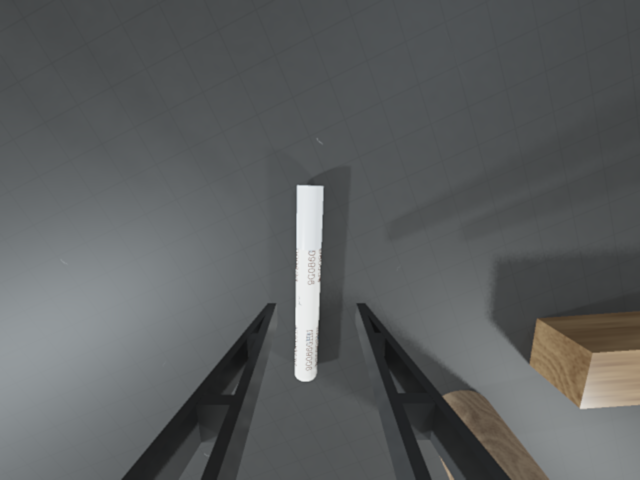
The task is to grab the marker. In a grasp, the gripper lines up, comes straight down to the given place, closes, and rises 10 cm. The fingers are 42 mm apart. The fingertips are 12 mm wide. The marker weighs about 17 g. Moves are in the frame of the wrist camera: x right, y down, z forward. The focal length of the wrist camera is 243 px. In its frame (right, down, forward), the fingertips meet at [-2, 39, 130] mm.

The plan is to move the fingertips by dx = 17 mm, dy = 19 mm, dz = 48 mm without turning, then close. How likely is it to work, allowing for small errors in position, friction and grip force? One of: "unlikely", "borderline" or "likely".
unlikely
